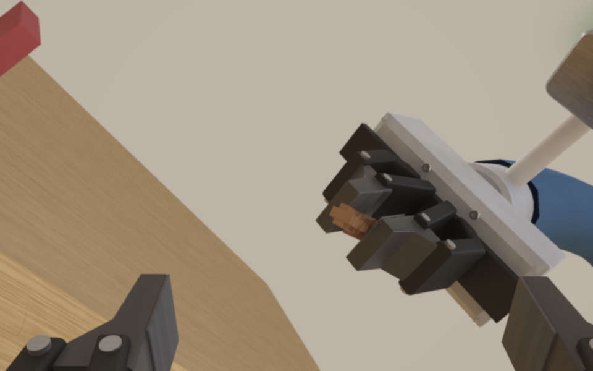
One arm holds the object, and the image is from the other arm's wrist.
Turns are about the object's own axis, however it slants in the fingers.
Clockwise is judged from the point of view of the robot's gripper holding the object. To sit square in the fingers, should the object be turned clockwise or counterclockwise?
counterclockwise

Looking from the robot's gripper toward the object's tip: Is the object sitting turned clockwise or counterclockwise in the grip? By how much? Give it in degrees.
clockwise, 25°
